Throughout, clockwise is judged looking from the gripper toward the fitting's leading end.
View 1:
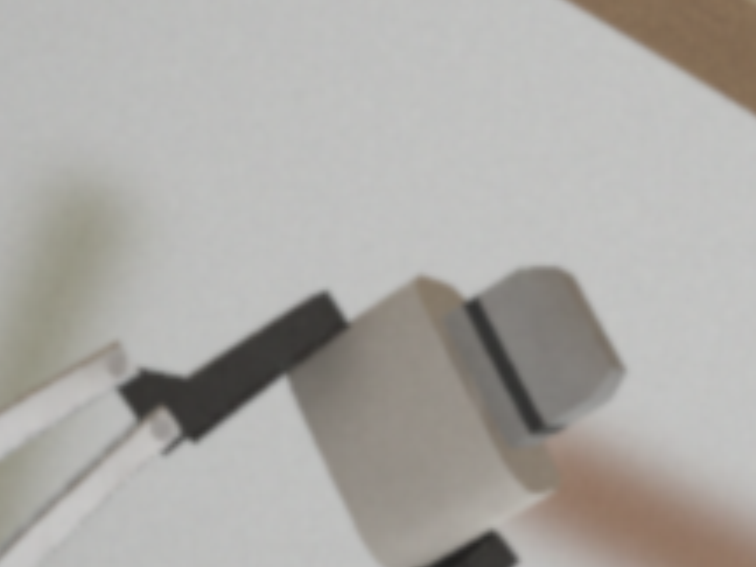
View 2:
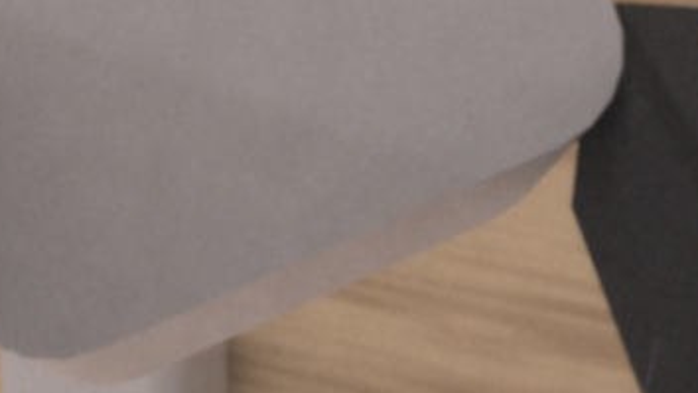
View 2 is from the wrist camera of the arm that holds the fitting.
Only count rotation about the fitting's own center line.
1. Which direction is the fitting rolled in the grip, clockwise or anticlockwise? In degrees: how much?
26° anticlockwise
